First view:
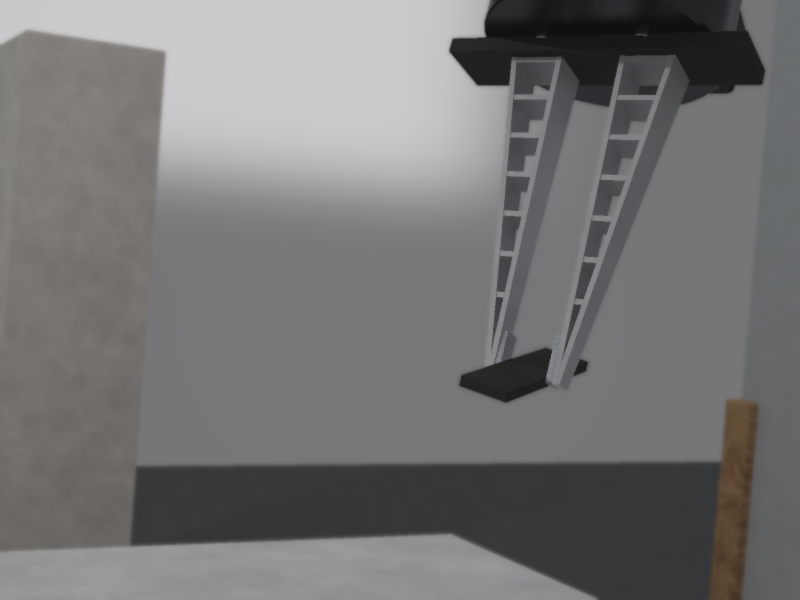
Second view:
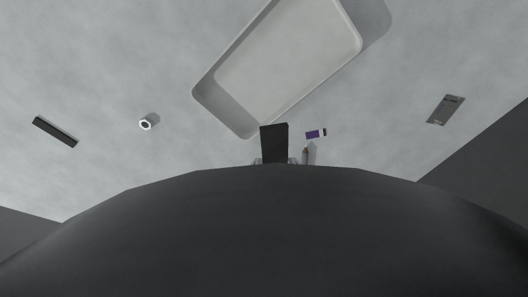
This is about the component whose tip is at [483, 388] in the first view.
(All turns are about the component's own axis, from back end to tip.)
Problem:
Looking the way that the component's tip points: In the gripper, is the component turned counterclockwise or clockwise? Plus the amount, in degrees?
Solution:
counterclockwise, 12 degrees

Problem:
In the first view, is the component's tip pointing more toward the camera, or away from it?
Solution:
toward
